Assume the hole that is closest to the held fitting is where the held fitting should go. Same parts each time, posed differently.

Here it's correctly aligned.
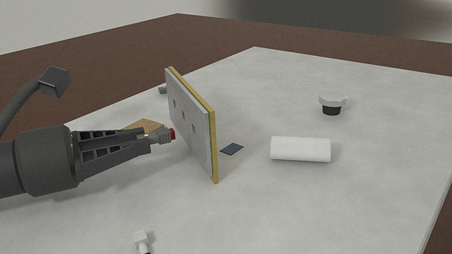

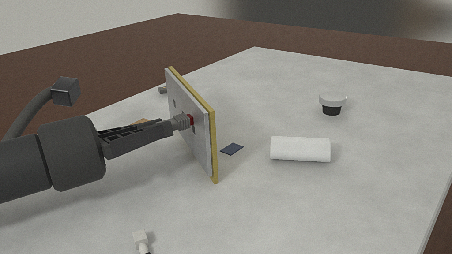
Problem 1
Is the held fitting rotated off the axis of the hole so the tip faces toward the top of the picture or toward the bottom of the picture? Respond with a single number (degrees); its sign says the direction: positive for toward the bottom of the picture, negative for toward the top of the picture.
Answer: -4
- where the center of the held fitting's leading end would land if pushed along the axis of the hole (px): x=192, y=118
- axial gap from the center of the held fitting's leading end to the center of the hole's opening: 1 mm

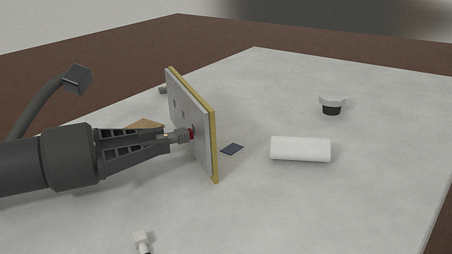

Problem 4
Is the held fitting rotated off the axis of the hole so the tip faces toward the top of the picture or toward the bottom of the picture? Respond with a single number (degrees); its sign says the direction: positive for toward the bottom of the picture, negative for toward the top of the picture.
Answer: 0
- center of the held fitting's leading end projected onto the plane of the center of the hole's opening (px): x=193, y=133
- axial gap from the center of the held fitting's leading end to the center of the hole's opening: 2 mm

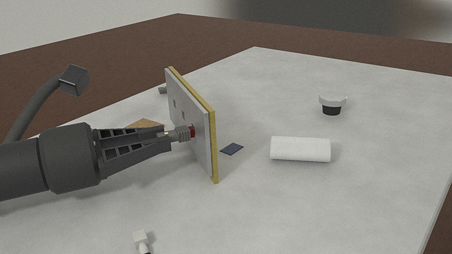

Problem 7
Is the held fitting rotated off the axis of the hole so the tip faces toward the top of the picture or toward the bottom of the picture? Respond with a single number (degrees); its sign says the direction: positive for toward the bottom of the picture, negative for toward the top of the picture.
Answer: 0
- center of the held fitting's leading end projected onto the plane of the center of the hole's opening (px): x=194, y=131
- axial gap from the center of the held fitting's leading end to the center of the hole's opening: 2 mm

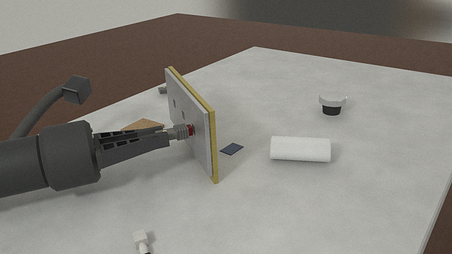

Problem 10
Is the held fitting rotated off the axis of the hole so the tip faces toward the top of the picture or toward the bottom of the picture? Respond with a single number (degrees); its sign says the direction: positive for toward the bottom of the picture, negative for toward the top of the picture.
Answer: 0
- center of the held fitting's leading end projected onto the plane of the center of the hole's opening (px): x=193, y=129
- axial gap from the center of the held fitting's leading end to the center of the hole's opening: 2 mm

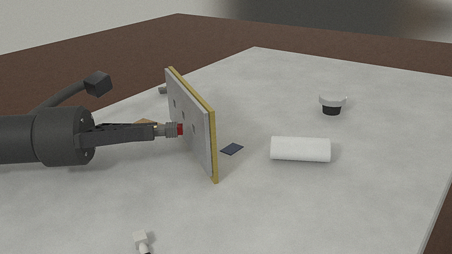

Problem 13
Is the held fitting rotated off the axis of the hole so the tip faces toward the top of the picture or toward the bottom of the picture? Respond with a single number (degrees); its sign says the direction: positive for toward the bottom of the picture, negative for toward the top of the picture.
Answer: +8
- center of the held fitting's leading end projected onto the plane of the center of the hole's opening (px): x=193, y=126
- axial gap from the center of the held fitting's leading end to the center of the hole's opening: 13 mm

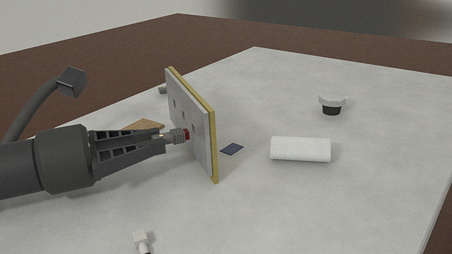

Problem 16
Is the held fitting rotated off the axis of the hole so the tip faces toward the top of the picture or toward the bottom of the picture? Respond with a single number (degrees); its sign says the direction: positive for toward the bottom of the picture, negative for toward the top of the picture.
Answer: 0
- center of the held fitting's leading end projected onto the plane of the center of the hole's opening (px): x=193, y=132
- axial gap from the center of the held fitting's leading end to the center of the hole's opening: 7 mm
